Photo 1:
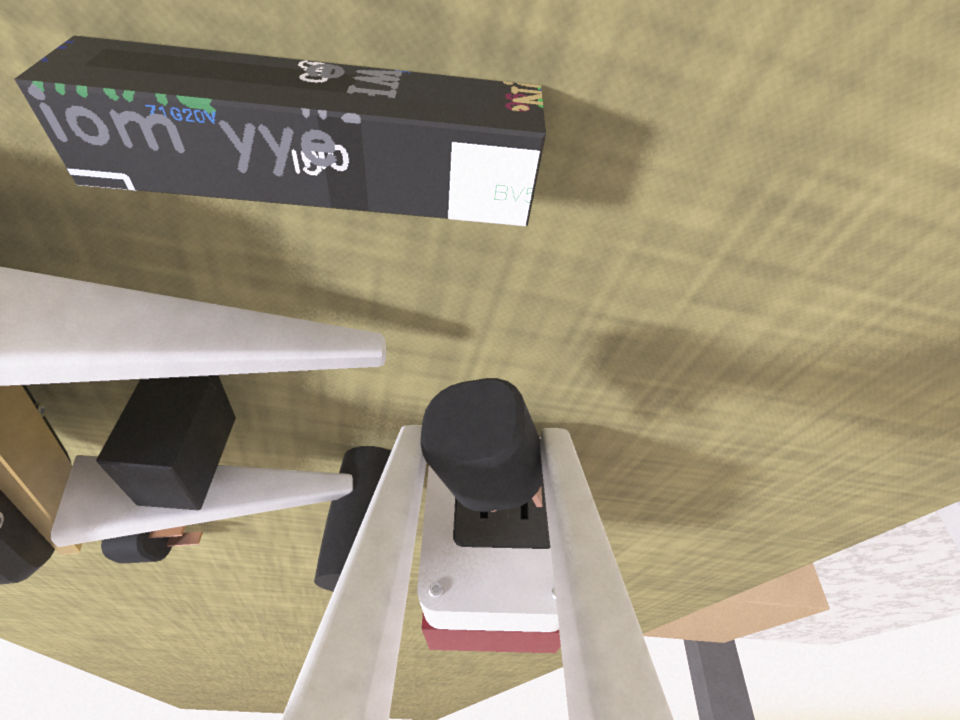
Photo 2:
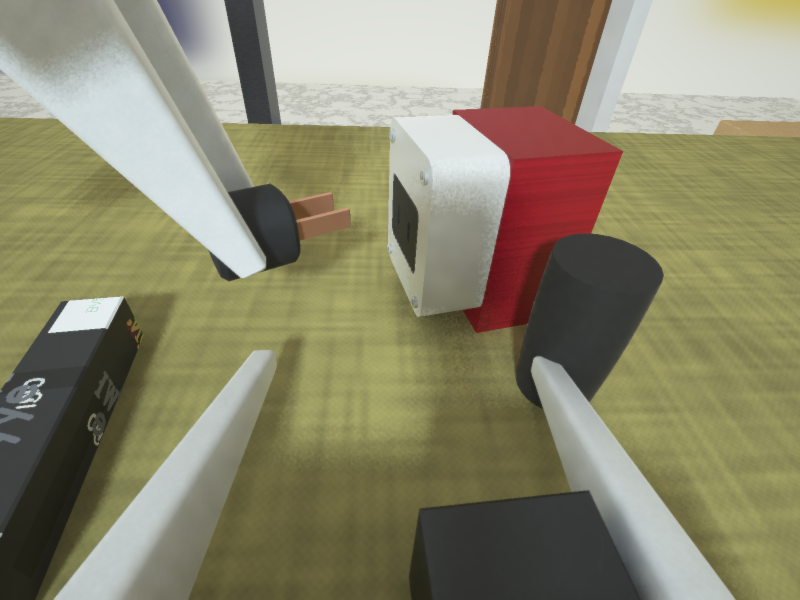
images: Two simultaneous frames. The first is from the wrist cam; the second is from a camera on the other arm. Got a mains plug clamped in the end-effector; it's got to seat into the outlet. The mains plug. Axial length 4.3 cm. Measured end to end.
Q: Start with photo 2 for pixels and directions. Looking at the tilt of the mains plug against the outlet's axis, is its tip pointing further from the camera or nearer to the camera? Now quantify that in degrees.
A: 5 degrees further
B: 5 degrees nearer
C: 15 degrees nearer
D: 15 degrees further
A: D
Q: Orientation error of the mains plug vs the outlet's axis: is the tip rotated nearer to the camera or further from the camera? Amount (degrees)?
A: Further, 15 degrees
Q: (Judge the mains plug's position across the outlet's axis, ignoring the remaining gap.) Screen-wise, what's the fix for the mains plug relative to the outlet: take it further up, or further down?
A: Take it further down on the screen.
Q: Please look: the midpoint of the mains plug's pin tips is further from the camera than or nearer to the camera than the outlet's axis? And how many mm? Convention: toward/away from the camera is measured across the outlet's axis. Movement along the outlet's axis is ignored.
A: Nearer, 0.8 mm
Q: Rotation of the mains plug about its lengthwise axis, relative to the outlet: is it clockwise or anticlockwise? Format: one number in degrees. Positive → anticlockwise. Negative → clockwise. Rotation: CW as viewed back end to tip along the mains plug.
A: 0
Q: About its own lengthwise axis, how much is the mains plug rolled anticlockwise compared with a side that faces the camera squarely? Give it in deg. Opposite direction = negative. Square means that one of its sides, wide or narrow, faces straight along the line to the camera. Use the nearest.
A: -30
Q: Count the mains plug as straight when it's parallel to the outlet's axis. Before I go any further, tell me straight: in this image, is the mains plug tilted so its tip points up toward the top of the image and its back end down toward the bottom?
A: Yes
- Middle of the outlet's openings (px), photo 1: (504, 507)
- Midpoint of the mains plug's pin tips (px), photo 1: (516, 498)
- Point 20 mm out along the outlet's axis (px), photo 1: (506, 479)
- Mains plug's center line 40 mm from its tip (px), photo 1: (473, 425)
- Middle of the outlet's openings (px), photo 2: (403, 222)
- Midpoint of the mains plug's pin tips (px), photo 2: (341, 208)
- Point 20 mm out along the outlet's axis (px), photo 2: (346, 228)
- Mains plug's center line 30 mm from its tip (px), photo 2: (251, 231)
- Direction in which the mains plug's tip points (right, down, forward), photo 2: [0.84, -0.32, 0.43]
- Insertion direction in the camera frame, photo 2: [0.96, -0.14, 0.23]
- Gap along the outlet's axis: 21.2 mm
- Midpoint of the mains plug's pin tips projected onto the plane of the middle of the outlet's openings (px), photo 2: (402, 203)
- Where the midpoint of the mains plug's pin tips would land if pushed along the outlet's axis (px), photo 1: (512, 527)
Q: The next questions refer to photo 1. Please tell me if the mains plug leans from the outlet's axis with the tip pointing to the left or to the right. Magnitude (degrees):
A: Right, 17 degrees
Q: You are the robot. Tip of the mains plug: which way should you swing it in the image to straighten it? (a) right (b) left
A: b
